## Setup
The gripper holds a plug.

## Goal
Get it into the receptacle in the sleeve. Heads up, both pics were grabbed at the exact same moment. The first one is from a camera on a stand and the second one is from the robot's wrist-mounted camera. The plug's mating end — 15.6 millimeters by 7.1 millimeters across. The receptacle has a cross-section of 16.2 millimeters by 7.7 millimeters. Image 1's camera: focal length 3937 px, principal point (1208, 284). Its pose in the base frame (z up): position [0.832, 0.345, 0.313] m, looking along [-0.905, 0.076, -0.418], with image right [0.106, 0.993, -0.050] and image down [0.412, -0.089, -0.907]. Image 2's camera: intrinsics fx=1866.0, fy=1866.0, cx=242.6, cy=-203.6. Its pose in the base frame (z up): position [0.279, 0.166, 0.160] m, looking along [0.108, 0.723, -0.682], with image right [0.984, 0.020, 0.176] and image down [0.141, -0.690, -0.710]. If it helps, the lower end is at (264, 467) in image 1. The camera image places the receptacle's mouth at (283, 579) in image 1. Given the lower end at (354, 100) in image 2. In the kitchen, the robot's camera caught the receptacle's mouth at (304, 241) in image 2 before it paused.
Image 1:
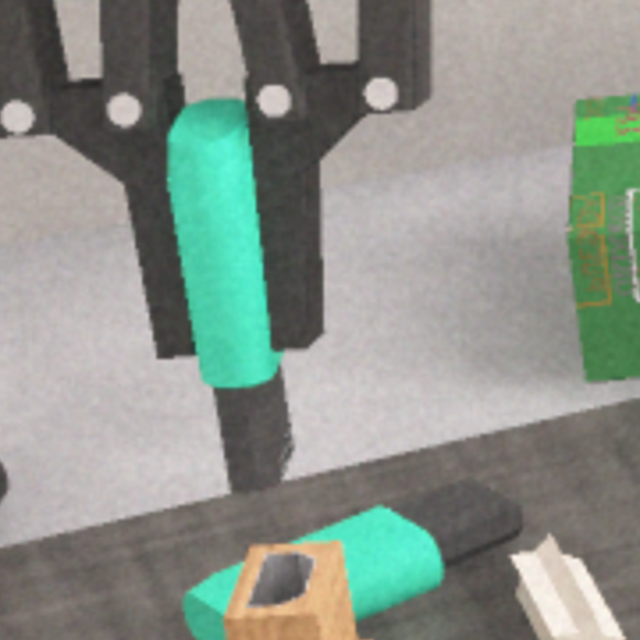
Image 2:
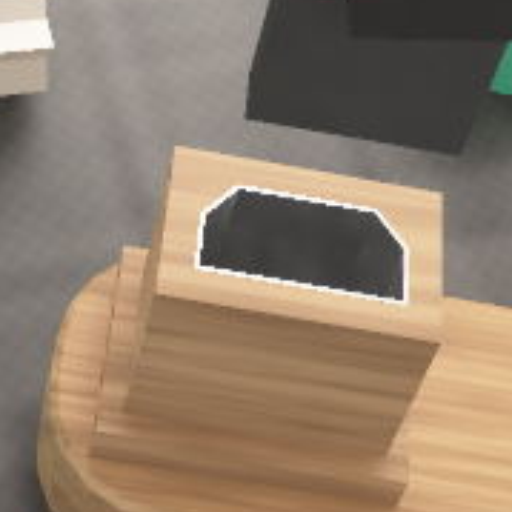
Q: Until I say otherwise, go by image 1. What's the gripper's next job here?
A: It's lined up and straight, so guide it straight in.
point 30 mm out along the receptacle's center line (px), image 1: (252, 398)
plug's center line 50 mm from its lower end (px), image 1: (213, 153)
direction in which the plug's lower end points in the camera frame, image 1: [0.05, 0.91, 0.41]
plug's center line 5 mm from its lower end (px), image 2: (368, 57)
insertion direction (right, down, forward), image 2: [-0.18, 0.71, 0.68]
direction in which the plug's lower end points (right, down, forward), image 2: [-0.17, 0.71, 0.68]
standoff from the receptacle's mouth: 18.6 mm
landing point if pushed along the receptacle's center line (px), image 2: (302, 241)
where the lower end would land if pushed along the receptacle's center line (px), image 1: (283, 578)
